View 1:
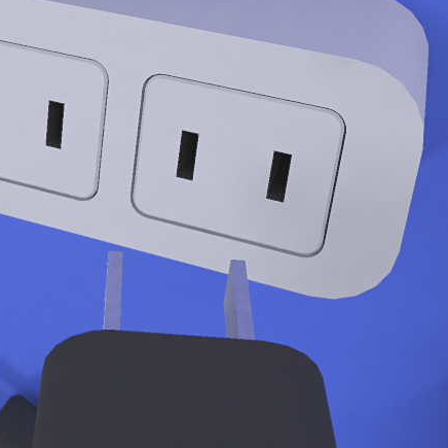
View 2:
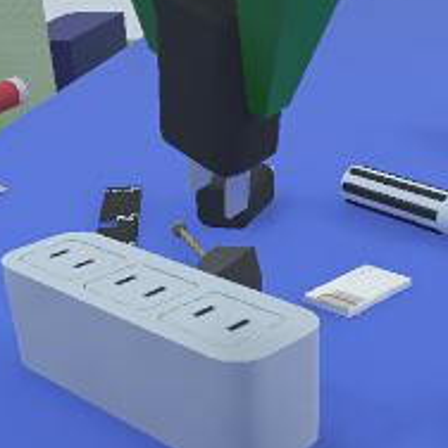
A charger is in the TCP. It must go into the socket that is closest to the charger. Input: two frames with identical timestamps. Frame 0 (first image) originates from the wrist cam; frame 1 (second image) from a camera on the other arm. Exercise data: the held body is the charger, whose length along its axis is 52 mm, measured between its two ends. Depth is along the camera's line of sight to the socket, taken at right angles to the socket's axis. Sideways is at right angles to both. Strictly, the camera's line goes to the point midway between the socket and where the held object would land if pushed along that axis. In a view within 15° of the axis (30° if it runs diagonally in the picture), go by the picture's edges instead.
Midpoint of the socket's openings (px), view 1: (232, 166)
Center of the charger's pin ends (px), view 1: (173, 275)
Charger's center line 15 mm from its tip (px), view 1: (177, 392)
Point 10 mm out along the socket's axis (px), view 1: (216, 198)
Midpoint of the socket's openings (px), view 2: (221, 318)
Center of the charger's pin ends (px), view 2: (217, 200)
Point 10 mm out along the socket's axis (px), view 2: (218, 282)
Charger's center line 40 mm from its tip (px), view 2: (221, 41)
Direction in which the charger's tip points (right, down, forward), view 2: [-0.04, 0.59, 0.81]
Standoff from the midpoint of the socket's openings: 31.0 mm
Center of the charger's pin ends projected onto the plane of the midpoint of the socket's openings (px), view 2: (224, 316)
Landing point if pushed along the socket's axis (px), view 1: (233, 158)
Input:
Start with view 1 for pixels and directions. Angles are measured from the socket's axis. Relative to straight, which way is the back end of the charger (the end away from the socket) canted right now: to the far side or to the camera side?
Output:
Far side
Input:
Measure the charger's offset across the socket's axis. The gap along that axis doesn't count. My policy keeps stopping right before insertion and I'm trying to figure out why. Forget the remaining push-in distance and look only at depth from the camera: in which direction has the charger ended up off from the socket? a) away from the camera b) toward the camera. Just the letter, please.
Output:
b
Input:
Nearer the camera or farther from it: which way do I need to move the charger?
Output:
Farther from it.
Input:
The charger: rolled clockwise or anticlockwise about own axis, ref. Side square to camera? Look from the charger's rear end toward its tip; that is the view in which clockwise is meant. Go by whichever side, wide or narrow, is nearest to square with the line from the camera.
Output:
Clockwise
